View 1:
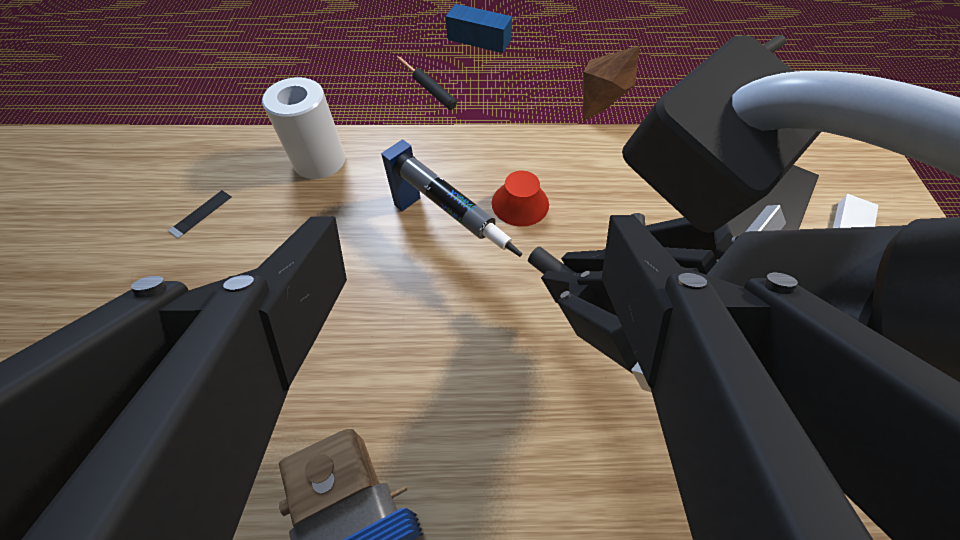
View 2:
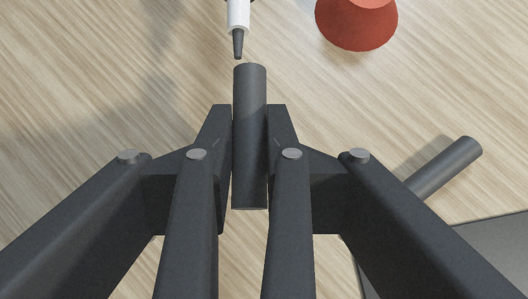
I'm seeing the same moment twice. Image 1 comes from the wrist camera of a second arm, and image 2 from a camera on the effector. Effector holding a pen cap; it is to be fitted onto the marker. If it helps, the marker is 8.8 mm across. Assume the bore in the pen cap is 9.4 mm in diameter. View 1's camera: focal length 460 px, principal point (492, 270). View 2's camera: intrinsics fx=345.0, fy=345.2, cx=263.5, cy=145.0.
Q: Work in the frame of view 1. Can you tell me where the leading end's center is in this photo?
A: (533, 254)
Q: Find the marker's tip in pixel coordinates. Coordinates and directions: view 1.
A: (520, 255)
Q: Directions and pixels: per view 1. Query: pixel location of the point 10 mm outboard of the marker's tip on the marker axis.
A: (534, 265)
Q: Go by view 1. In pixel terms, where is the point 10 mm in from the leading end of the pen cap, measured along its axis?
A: (547, 264)
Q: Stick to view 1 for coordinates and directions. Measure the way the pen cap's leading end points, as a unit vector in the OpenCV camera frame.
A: [-0.72, -0.59, 0.35]
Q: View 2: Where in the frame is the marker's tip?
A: (237, 58)
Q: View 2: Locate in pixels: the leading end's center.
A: (249, 69)
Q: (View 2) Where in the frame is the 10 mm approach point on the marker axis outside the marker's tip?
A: (237, 84)
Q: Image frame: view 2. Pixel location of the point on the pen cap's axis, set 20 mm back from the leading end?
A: (249, 126)
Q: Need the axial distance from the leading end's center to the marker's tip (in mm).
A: 5.8 mm
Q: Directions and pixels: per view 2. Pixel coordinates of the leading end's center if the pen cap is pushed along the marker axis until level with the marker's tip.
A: (249, 54)
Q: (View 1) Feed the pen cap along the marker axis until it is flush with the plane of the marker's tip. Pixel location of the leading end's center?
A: (526, 248)
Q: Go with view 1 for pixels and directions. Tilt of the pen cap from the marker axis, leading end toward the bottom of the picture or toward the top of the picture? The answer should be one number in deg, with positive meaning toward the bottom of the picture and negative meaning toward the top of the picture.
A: 0
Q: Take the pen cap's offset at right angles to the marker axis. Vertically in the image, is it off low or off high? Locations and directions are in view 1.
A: High
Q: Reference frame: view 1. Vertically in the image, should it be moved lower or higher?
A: Lower
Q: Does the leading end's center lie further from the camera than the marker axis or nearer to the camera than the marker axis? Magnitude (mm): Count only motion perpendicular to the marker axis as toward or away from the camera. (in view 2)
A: nearer, 2.6 mm
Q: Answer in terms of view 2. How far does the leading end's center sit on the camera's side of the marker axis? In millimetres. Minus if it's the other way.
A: 2.6
